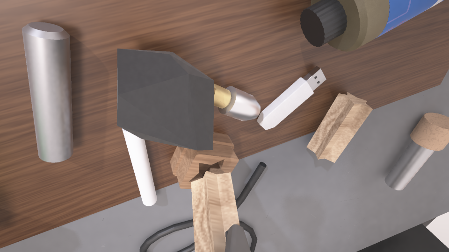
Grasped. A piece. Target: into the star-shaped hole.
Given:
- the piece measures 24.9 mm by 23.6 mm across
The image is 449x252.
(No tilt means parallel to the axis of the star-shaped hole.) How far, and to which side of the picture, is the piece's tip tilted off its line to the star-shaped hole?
13.9° to the right
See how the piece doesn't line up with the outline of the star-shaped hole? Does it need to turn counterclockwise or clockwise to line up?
counterclockwise
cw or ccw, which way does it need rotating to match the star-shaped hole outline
ccw
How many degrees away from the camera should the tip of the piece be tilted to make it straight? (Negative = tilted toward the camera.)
9.6°
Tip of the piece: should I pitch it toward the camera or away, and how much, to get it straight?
Away, 9.6°
